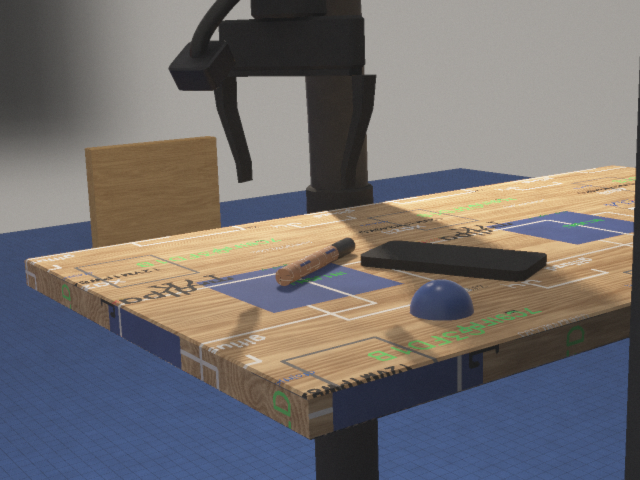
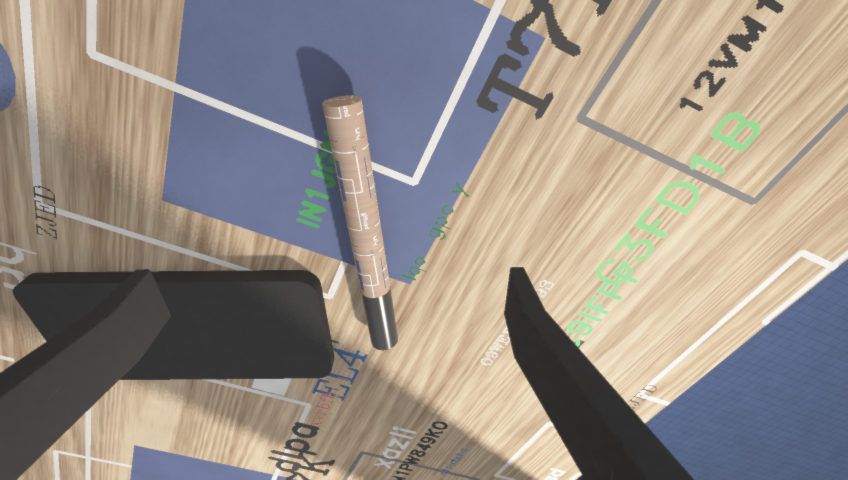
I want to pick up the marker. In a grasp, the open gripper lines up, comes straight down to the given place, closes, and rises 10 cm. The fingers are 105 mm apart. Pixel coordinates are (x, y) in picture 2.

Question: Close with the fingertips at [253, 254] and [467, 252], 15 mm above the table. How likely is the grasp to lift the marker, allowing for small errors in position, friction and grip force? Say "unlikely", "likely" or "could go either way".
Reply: unlikely
